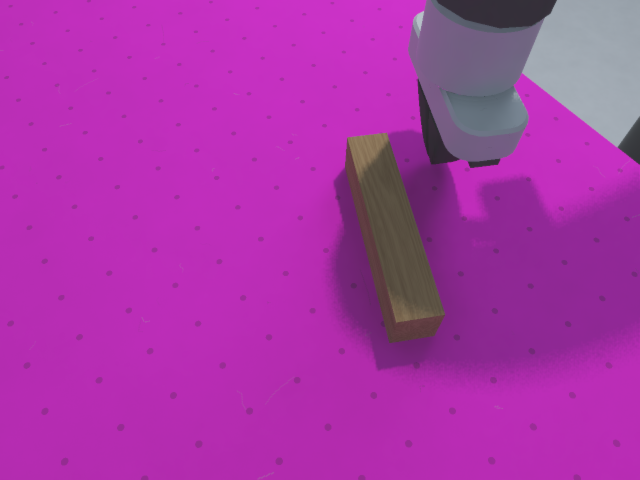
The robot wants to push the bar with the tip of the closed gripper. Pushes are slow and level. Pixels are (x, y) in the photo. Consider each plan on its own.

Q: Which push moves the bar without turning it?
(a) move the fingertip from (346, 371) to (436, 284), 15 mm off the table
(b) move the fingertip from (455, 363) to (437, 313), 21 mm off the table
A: (b)

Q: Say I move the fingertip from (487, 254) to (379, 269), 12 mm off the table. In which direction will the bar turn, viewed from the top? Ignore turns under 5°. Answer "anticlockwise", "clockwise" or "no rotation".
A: clockwise

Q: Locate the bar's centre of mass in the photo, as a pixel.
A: (388, 230)
